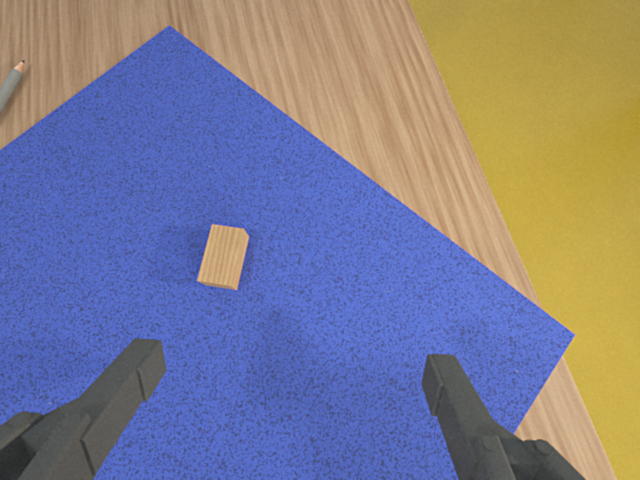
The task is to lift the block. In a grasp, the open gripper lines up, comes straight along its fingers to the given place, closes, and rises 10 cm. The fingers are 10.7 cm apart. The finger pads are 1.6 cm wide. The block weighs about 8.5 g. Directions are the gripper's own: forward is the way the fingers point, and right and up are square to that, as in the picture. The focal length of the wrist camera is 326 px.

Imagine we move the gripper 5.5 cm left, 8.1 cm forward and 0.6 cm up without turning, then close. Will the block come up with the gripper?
Yes

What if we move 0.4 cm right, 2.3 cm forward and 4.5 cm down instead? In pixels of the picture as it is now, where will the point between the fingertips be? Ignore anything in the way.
(305, 398)

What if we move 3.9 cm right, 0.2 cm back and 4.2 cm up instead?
(403, 280)

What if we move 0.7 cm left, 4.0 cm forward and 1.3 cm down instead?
(288, 326)

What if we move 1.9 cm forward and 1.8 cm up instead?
(298, 300)

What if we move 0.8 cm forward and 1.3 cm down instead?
(295, 371)

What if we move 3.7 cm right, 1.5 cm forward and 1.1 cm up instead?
(380, 321)

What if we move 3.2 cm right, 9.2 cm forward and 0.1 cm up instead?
(355, 263)

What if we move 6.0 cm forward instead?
(303, 287)
